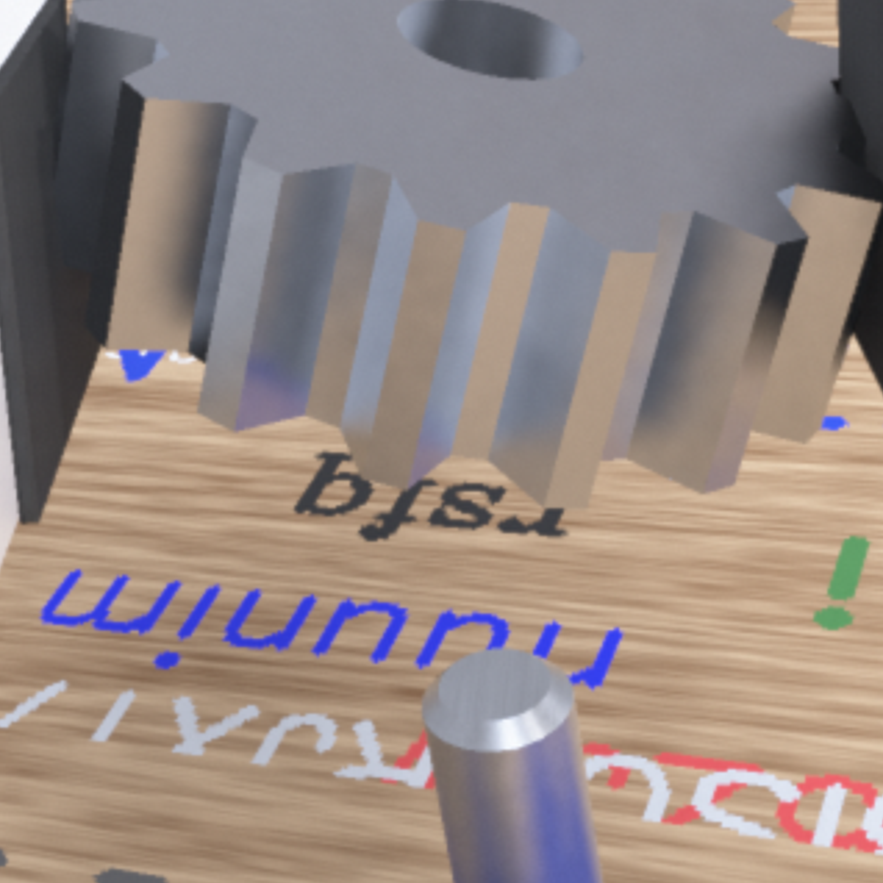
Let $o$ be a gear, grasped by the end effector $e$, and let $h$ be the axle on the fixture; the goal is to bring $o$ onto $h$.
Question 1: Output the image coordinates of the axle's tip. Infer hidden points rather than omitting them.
[494, 683]

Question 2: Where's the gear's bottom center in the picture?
[438, 265]

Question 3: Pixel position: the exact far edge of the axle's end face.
[488, 649]

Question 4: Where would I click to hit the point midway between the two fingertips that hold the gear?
[455, 153]

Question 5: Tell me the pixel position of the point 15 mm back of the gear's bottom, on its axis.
[488, 44]

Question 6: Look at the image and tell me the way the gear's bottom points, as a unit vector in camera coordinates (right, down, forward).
[-0.16, 0.89, 0.43]

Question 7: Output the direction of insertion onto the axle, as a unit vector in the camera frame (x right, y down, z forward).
[0.18, 0.90, 0.39]

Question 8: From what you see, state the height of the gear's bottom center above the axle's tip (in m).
0.0363 m

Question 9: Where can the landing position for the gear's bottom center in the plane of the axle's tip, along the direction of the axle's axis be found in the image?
[518, 738]

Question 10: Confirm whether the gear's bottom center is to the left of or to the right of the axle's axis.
right

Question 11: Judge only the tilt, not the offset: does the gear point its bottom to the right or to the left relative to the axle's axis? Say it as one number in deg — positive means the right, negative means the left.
-19.4

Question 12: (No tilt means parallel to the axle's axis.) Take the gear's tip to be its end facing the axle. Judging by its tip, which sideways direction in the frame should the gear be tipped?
Right

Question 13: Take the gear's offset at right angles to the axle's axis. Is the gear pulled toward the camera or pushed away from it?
pulled

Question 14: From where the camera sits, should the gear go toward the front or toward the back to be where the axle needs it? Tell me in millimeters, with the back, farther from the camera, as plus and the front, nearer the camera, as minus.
+6.1 mm

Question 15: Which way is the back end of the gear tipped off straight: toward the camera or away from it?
The back end is tipped toward the camera.

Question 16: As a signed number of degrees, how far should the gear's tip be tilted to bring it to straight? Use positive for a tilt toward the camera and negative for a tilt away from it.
+2.3°
